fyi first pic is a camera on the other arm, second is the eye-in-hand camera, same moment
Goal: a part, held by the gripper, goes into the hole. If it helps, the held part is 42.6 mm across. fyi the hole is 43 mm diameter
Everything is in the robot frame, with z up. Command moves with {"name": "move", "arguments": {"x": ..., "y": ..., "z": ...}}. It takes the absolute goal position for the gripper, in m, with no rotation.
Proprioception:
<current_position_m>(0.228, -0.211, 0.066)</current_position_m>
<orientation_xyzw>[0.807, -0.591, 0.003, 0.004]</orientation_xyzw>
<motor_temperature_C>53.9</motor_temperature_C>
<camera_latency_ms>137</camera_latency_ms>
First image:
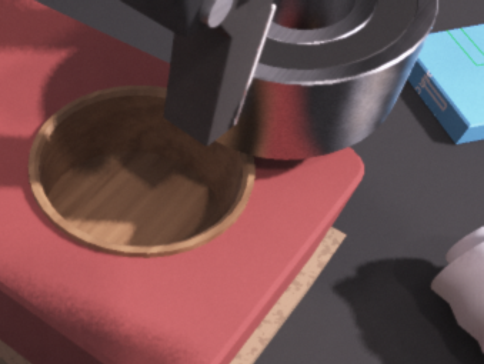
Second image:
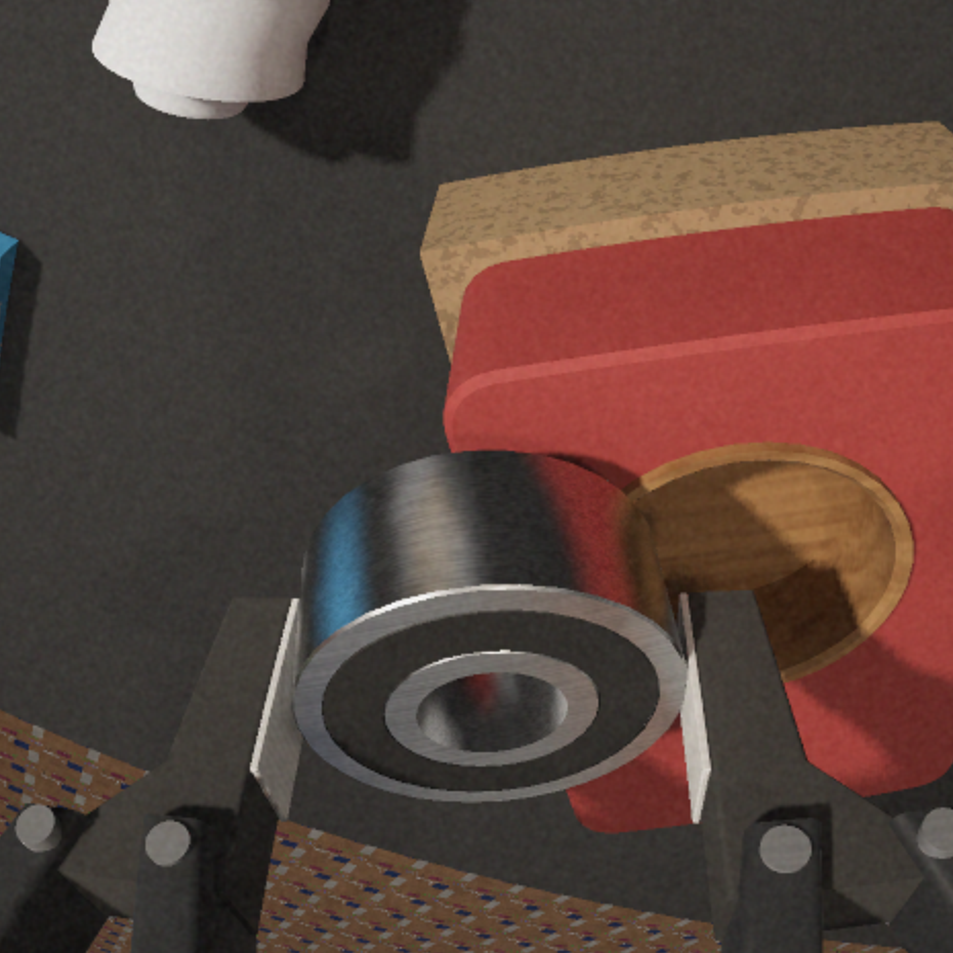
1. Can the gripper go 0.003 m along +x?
{"name": "move", "arguments": {"x": 0.231, "y": -0.211, "z": 0.066}}

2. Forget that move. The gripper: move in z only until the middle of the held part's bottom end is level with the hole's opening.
{"name": "move", "arguments": {"x": 0.228, "y": -0.211, "z": 0.060}}
